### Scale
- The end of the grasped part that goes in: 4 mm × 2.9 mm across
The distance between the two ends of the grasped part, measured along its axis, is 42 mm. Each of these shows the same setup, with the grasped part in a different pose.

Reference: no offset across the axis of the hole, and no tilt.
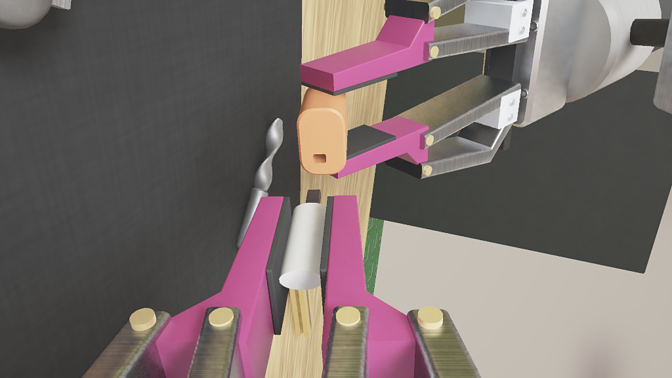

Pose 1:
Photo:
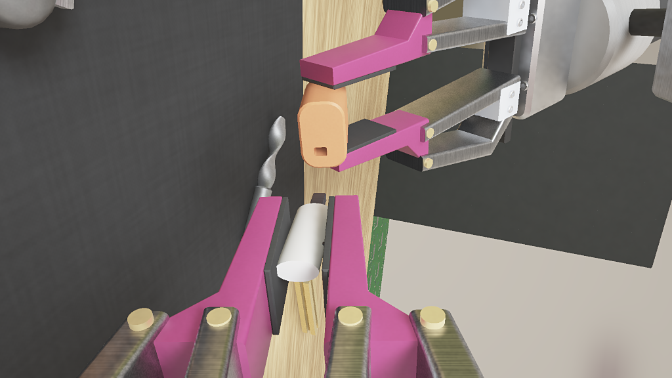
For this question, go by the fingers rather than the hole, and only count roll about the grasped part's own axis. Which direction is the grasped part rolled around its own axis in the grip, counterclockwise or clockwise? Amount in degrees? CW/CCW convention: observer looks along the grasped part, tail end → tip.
Clockwise, 0.2 deg
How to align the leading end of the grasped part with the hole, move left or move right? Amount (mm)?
Left, 1.8 mm
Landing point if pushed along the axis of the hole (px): (324, 157)
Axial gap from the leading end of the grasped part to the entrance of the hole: 28.4 mm
